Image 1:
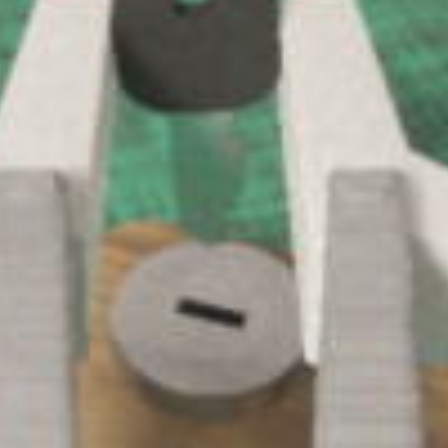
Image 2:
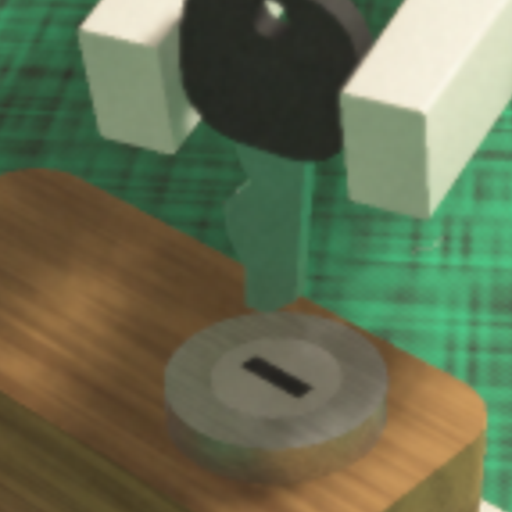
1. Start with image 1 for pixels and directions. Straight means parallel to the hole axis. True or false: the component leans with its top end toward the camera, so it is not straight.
False
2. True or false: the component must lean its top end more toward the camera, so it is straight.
True
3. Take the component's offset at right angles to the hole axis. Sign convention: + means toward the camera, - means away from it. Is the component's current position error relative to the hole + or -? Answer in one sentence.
The error is -.
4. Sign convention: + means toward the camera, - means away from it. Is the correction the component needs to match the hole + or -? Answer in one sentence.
The correction is +.
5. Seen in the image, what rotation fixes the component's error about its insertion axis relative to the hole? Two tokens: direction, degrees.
clockwise 18
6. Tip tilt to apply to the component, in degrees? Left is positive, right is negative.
+5°
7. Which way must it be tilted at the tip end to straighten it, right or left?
left
